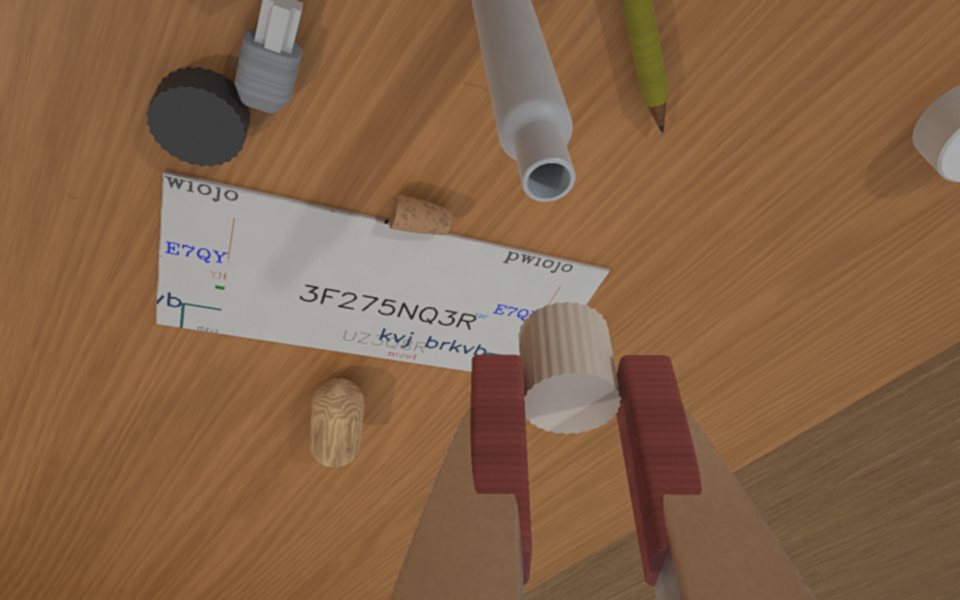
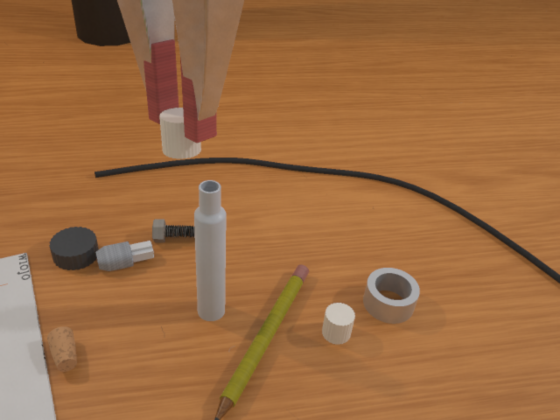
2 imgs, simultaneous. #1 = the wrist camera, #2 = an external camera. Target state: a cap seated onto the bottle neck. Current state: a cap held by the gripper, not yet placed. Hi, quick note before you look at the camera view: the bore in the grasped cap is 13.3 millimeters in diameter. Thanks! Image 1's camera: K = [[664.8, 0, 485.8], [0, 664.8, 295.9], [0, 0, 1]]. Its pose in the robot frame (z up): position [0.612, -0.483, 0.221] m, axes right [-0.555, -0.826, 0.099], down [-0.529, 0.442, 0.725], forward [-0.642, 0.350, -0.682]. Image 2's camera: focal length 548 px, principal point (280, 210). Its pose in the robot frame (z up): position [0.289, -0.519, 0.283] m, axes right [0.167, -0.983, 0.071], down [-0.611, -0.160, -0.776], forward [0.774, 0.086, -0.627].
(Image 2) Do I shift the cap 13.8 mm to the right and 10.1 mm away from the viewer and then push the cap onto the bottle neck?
No. Tilt the cap's back end 6.8° toward the viewer, pivoting on its leading end. Then make that move, and push it straight on.

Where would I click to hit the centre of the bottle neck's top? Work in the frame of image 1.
(548, 181)

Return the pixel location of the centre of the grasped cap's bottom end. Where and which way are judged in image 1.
(563, 334)

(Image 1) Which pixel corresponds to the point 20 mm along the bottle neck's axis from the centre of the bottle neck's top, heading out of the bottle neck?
(565, 241)

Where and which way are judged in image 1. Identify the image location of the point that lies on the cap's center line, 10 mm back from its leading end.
(567, 370)

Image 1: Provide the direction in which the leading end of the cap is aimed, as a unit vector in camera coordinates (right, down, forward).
[0.00, -0.68, 0.73]

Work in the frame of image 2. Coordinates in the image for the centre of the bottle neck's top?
(209, 186)

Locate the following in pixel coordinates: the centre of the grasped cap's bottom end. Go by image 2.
(181, 150)

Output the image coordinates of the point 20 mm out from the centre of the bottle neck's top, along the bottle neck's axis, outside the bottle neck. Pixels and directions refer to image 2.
(209, 155)

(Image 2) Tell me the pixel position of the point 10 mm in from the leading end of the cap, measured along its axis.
(180, 131)

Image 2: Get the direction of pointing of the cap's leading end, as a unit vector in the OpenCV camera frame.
[-0.04, 0.84, 0.53]

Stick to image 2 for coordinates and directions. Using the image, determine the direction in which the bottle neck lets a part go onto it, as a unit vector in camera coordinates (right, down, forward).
[-0.07, 0.78, 0.63]

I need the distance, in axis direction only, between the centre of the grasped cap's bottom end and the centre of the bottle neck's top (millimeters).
30.2

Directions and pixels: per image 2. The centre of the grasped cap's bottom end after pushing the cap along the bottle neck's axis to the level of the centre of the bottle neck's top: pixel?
(184, 198)

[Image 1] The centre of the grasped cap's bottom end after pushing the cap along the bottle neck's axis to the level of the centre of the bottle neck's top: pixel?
(540, 238)
